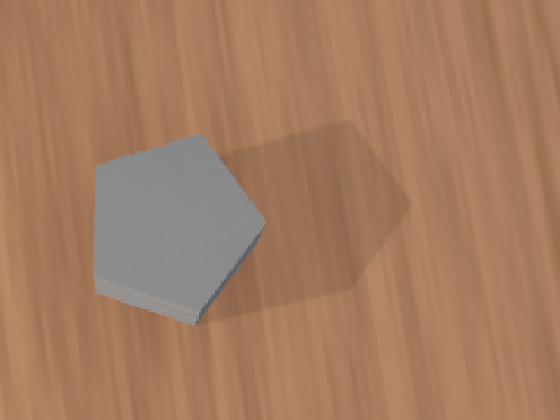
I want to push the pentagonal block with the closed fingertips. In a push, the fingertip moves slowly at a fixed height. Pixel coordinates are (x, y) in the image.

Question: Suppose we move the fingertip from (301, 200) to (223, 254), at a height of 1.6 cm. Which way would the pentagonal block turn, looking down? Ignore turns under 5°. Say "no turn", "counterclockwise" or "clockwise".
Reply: clockwise
